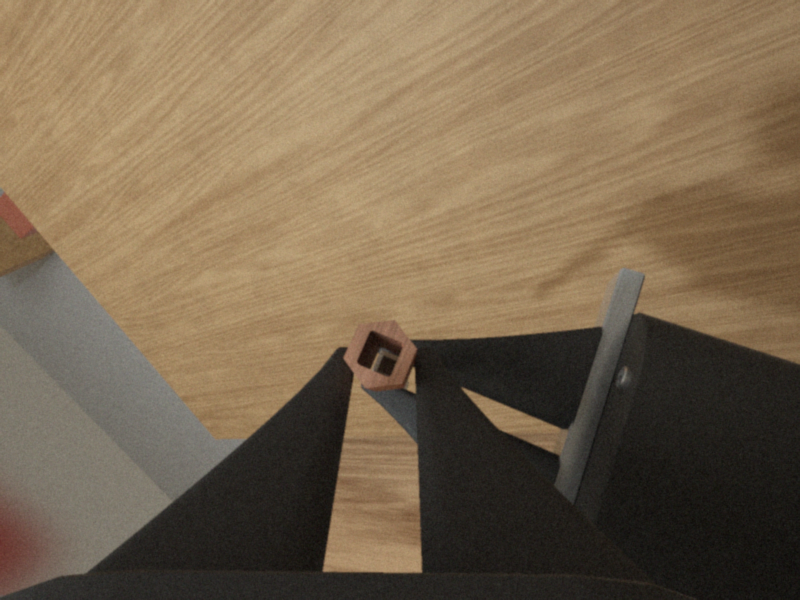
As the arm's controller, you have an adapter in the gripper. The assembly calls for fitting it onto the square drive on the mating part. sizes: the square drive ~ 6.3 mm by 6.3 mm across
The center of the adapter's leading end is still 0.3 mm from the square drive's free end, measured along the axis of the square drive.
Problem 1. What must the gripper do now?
It's lined up and straight, so guide it straight on.
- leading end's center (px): (387, 365)
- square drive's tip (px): (387, 365)
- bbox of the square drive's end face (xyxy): [373, 351, 401, 380]
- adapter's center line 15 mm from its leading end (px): (383, 359)
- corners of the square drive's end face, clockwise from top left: (382, 351), (401, 360), (393, 380), (373, 371)
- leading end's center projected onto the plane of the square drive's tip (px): (387, 365)
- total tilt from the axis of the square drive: 0°
